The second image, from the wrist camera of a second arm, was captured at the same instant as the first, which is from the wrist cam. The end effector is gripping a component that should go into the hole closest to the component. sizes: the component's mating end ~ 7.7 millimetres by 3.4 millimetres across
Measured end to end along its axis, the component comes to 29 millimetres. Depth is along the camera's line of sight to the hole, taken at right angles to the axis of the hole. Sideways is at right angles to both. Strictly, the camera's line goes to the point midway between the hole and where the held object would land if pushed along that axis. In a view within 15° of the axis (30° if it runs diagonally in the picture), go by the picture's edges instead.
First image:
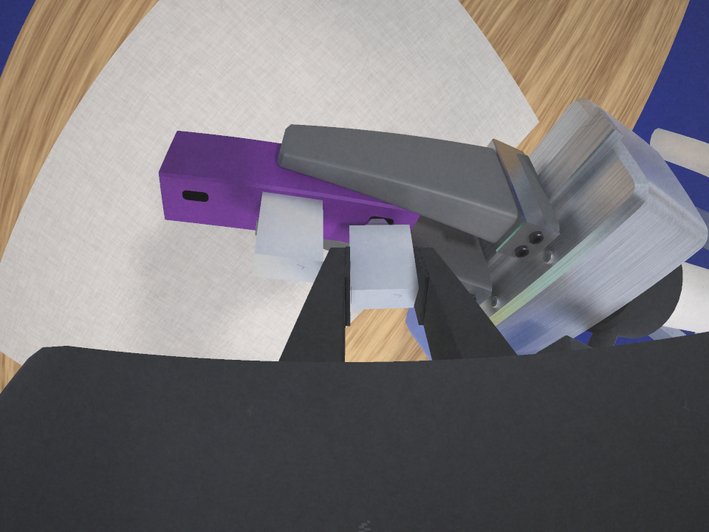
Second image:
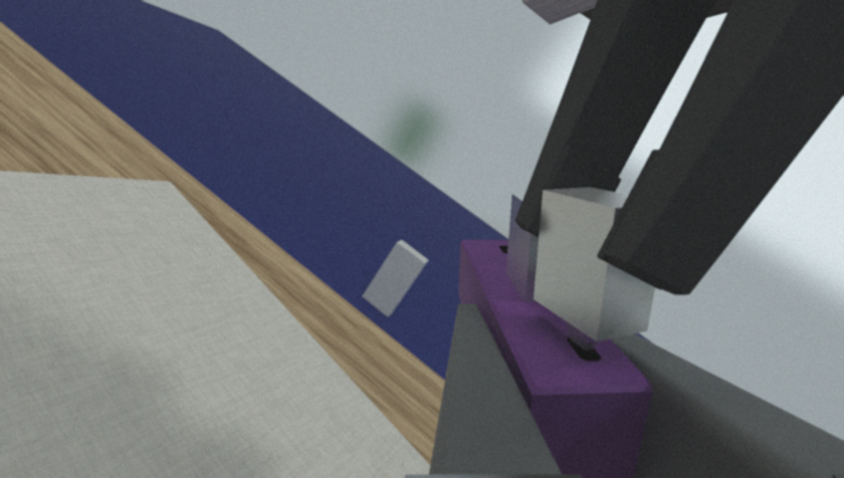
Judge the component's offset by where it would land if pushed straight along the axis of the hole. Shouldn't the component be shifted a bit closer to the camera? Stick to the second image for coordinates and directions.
Yes

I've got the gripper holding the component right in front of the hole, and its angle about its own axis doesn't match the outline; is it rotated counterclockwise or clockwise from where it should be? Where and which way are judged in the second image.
It's rotated 16.2° counterclockwise from where it should be.

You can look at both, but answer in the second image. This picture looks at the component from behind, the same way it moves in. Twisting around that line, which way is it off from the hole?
Counterclockwise.

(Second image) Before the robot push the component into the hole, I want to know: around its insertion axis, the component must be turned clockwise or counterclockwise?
Clockwise
